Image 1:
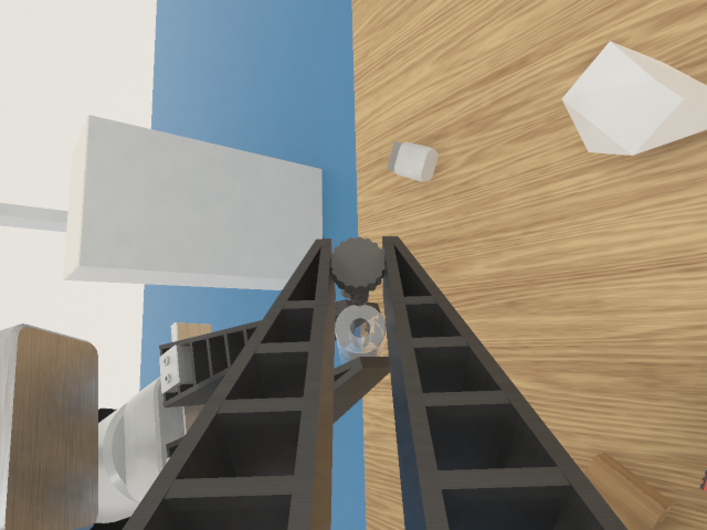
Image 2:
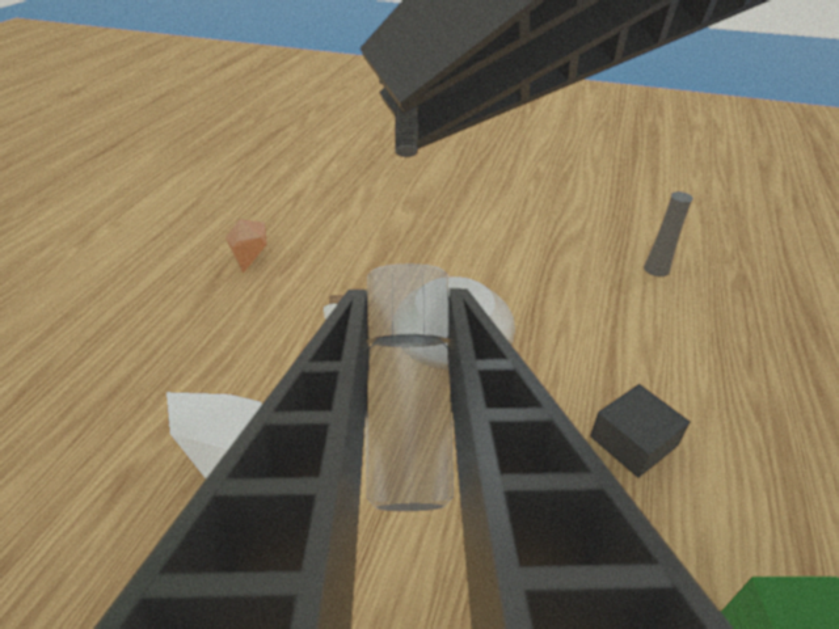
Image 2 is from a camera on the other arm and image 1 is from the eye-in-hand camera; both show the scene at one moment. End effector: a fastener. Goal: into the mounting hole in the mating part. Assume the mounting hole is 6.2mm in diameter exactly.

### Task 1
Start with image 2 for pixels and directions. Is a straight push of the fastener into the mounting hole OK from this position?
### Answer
Yes. It's lined up and straight, so slide it straight in.
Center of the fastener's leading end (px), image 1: (359, 297)
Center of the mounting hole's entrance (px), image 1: (360, 327)
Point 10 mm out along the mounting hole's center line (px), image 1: (359, 317)
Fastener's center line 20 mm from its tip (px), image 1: (357, 264)
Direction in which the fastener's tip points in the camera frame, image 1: [0.02, 0.42, 0.91]
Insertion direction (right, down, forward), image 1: [0.02, 0.42, 0.91]
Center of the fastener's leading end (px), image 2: (406, 152)
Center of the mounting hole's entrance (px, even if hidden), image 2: (407, 275)
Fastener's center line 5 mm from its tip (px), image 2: (406, 130)
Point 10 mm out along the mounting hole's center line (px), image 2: (407, 226)
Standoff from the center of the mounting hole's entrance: 26.1 mm
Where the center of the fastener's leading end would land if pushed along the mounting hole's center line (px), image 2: (407, 275)
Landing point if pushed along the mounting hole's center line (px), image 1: (360, 327)
